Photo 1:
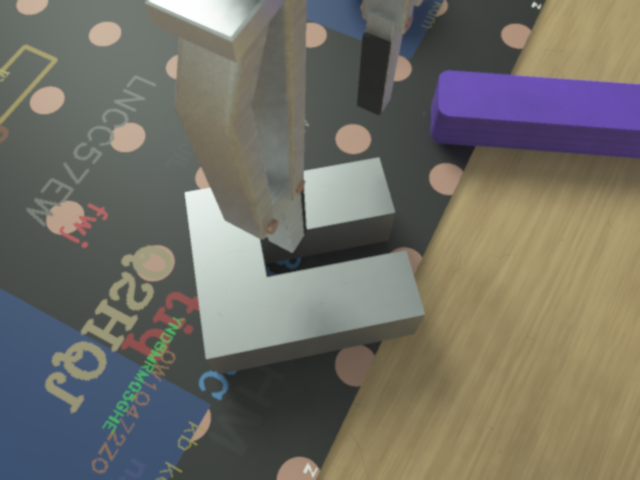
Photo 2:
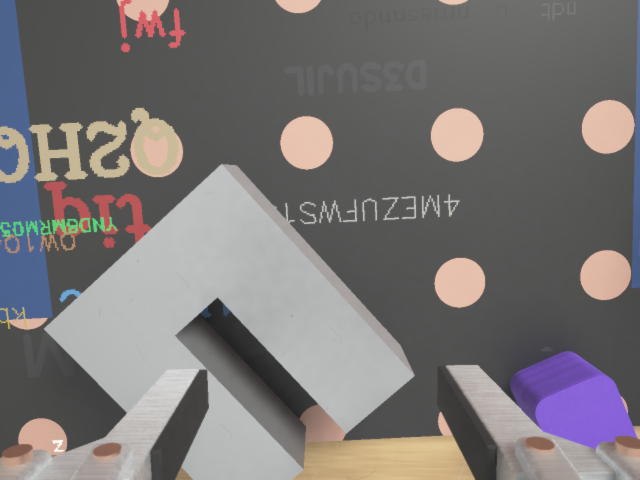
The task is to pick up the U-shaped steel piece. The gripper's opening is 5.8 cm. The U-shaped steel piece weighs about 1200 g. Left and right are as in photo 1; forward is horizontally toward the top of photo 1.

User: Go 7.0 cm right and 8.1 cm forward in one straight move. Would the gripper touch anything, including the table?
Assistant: No.
